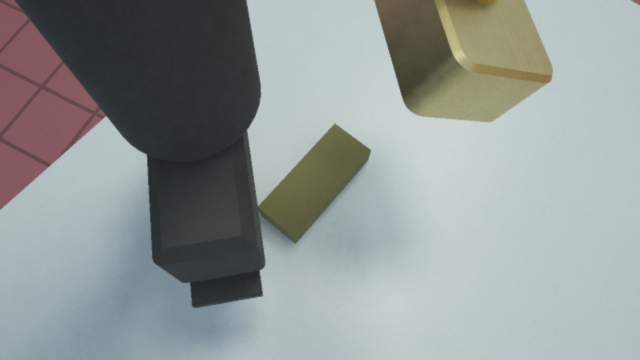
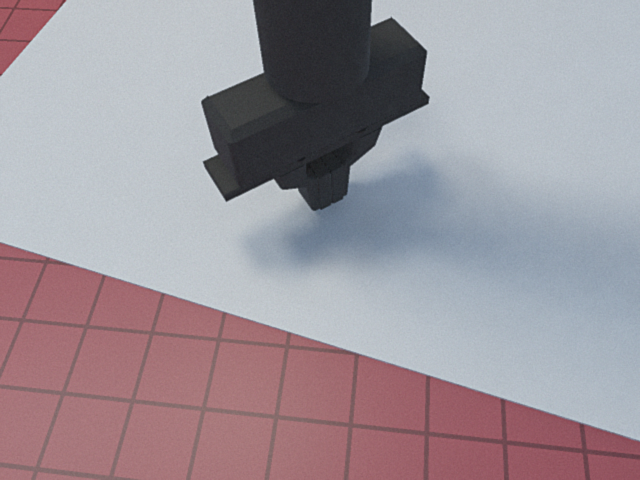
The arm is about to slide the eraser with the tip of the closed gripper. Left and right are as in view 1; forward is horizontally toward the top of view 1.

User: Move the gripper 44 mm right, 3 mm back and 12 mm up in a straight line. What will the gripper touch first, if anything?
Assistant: The eraser
